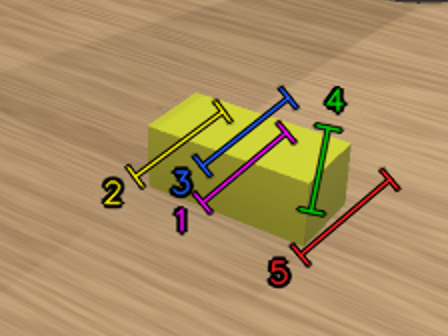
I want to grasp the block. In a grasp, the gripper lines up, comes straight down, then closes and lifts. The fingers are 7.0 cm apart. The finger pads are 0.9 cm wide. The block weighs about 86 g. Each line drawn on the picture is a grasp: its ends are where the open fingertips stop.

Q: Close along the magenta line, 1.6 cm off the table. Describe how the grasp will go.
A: It's held firmly, and lifts cleanly.
